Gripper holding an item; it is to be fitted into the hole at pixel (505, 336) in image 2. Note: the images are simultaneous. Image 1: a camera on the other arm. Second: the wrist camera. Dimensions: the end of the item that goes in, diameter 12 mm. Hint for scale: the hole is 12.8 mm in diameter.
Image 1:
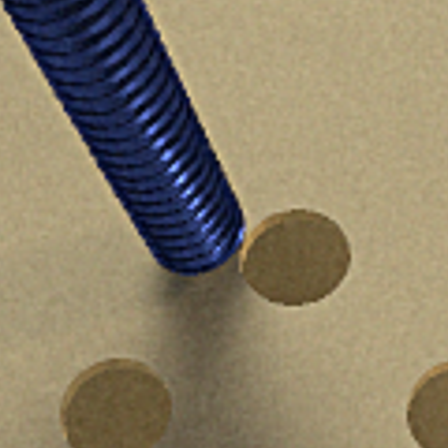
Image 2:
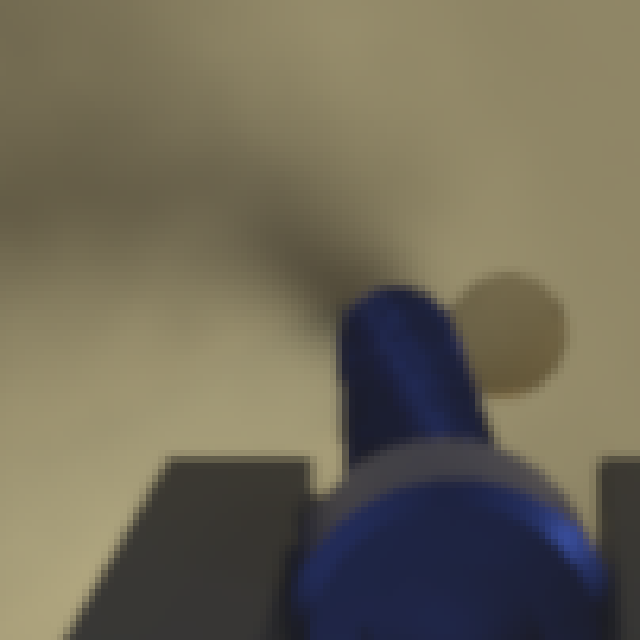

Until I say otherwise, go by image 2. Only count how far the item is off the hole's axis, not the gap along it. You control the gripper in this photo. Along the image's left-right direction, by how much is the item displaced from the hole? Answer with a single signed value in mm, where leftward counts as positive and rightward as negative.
+11.2 mm
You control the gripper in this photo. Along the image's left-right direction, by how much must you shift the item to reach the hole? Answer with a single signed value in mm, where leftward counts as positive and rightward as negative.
-11.2 mm
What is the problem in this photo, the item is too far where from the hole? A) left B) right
A
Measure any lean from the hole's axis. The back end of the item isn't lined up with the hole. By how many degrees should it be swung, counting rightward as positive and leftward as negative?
+9°
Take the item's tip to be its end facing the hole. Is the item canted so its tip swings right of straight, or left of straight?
Right
